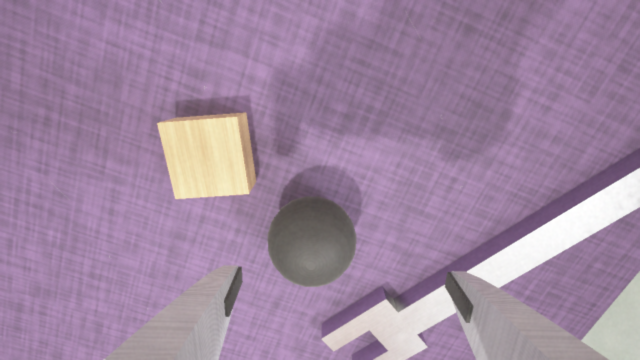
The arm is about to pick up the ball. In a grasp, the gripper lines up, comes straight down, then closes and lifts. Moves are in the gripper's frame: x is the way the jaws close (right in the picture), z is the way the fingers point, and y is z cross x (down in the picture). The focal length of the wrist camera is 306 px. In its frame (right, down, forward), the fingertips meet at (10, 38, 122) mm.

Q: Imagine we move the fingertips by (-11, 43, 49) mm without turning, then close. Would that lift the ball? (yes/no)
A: no

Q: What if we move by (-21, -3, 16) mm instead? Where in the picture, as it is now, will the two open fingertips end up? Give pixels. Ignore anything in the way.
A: (203, 244) and (386, 249)

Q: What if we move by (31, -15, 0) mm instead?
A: (322, 242) and (532, 247)
